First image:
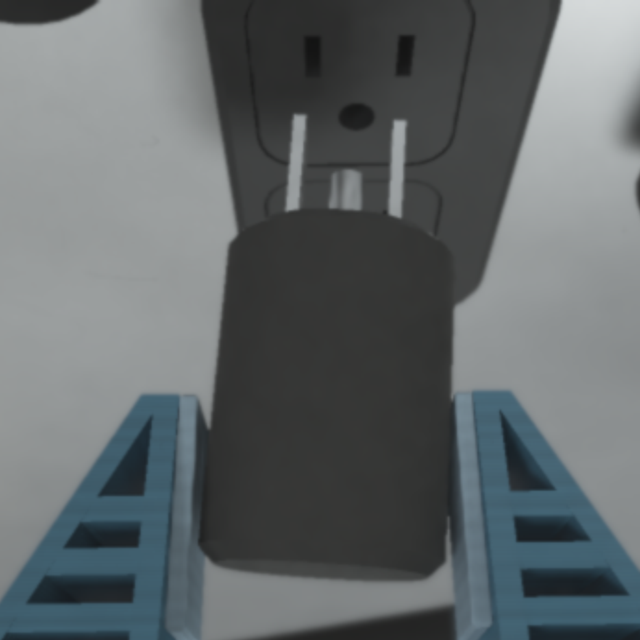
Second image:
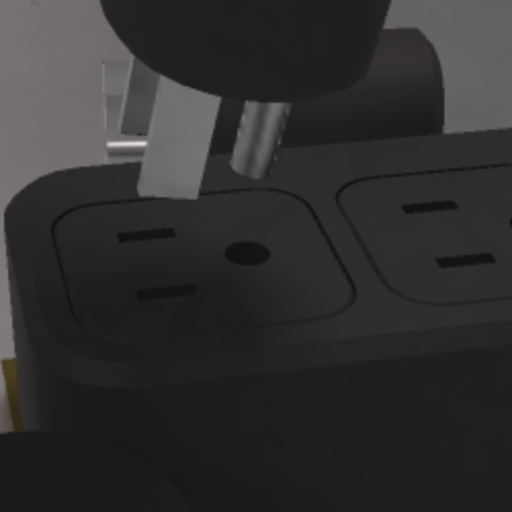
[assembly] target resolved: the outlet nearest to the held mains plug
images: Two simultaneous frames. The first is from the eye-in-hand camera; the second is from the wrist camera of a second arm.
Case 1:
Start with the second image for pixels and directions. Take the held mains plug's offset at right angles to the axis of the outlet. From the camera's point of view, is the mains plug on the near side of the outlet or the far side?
The near side.
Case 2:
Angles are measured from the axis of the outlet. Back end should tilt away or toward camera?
away
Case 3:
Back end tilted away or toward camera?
toward
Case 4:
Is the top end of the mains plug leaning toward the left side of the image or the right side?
Right side
